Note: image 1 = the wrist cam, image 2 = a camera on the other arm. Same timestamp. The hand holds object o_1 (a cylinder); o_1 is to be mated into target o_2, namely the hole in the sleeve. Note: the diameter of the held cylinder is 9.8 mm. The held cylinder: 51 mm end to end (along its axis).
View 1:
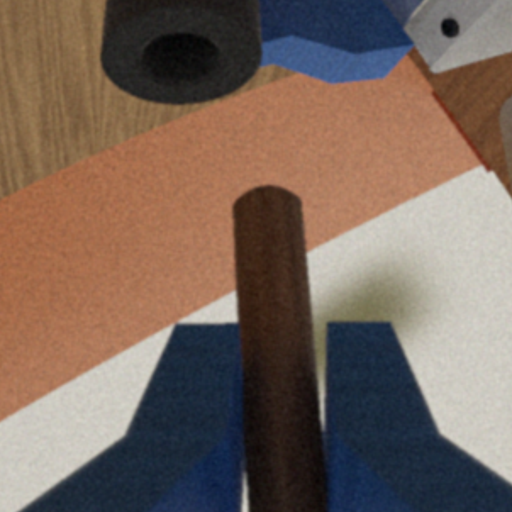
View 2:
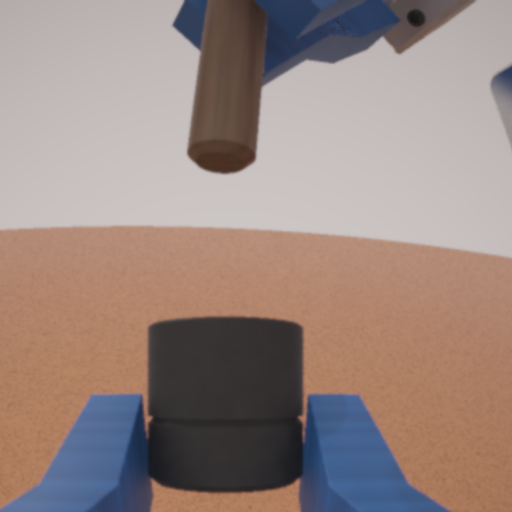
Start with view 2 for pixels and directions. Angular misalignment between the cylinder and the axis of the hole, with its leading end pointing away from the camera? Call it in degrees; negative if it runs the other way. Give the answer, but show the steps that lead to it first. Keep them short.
Leading end at (220, 163)
20 mm back along its center line: (232, 53)
If it were straight, that would be at (221, 50)
The difference has a component of 2.4 px farther from the camera
At about 3.58 px/mm, that's 2.4 / 3.58 = 0.7 mm
Its back end leans asin(0.7 / 20) = 2° that way, so its leading end points closer to the camera
Final answer: -2
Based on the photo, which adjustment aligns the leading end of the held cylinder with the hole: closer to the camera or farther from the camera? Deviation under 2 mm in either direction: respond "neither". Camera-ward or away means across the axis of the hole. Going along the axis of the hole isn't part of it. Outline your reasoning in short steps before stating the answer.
View 2: leading end at (220, 163), hole at (225, 326)
View 1: leading end at (266, 198), hole at (181, 61)
Let g be the gap along the axis, d the offset away from view 2's camera, and s the offset to the right in view 2
s ≈ -0.8 mm
In view 2 it looks 23.1 mm out along the axis: 0.99 g - 0.11 d = 23.1
In view 1 it looks 11.9 mm across the axis (right is positive): -0.98 d + 0.22 s = 11.9
Solving: g = 22.0 mm, d = -12.3 mm
Final answer: Farther
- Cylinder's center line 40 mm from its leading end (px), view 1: (286, 488)
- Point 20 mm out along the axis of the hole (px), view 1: (181, 176)
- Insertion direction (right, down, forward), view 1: [-0.07, -0.98, 0.20]
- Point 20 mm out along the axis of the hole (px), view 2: (225, 204)
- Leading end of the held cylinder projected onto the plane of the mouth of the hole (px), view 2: (220, 315)
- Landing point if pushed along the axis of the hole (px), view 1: (258, 75)
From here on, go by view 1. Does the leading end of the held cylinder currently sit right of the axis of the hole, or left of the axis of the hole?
Right
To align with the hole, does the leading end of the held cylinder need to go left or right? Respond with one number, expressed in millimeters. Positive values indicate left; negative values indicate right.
11.6
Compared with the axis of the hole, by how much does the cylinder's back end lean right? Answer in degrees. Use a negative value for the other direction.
0
